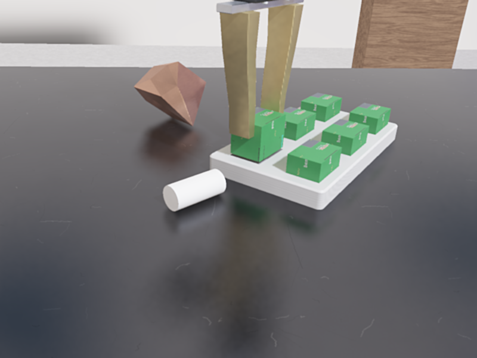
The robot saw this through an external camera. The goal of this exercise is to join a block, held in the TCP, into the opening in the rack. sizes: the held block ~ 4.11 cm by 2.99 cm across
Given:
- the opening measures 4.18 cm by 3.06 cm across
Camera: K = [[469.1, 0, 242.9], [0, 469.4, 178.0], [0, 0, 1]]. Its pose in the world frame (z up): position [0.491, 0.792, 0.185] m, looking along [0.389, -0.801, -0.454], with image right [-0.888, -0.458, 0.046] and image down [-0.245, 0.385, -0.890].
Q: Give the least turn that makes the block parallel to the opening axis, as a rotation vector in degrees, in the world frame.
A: [0, 0, 0]
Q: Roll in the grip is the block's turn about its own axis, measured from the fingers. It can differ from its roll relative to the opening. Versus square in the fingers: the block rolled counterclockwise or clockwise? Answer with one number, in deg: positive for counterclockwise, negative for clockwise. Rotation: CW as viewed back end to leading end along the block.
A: 0
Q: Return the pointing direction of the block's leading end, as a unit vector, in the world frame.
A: [0.00, 0.00, -1.00]
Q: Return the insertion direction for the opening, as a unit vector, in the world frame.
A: [0.00, 0.00, -1.00]
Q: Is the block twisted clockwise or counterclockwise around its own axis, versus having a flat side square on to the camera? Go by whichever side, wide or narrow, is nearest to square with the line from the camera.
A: clockwise
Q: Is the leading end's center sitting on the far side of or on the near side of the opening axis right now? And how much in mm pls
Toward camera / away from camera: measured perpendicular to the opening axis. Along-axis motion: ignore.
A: Hard to tell from this view: somewhere between 5.0 mm to the near side and 5.0 mm to the far side. I'd look again from closer, or from another side.
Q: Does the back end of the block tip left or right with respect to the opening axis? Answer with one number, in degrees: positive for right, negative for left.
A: 0
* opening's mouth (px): (257, 152)
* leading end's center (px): (257, 150)
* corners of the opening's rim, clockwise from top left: (229, 155), (254, 141), (283, 149), (259, 164)
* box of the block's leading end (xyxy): [230, 139, 282, 162]
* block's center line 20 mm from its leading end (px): (258, 129)
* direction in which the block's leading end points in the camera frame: [-0.05, 0.89, 0.45]
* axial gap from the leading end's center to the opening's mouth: 2.1 mm
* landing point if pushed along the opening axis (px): (257, 152)
